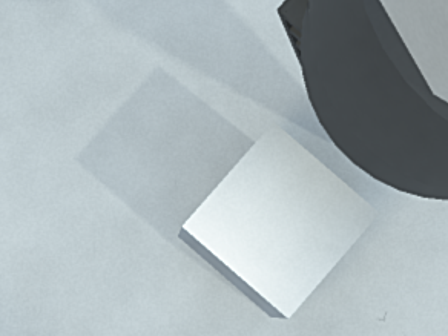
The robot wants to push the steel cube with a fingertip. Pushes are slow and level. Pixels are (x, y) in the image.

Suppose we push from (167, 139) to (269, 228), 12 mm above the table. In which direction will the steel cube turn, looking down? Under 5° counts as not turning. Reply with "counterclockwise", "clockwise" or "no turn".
no turn
